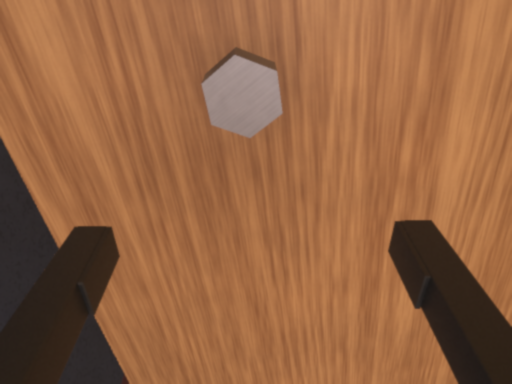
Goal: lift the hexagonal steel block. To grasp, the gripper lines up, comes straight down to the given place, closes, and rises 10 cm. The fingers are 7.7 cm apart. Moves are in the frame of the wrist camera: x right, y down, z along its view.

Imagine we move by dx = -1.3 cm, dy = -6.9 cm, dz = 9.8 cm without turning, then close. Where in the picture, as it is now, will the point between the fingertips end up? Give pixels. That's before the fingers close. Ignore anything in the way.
[231, 88]

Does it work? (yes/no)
yes
